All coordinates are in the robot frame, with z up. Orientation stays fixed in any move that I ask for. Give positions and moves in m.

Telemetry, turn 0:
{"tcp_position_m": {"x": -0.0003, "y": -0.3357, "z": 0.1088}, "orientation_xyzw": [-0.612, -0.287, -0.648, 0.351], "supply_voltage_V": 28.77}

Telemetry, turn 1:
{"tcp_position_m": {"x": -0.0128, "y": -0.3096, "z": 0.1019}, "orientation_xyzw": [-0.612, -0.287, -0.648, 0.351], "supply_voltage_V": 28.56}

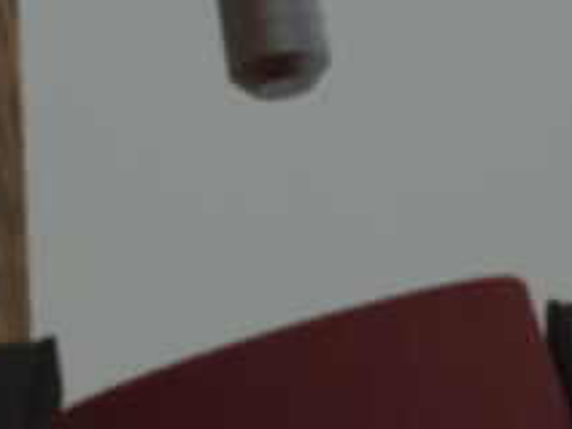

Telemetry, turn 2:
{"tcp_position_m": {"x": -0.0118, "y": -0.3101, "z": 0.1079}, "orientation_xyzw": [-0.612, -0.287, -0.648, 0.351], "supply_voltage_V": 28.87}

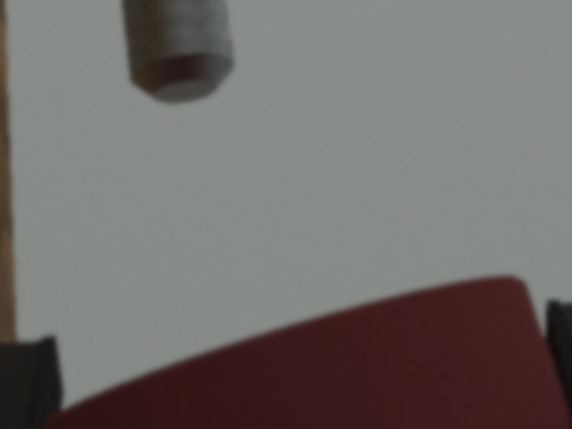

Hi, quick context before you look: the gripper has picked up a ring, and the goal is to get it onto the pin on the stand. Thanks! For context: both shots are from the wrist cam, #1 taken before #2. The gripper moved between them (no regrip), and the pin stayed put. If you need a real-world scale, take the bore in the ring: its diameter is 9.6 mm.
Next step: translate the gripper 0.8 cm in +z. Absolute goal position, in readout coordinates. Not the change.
{"x": -0.0118, "y": -0.3101, "z": 0.1159}
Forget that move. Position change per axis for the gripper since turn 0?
{"x": -0.0115, "y": 0.0256, "z": -0.0009}
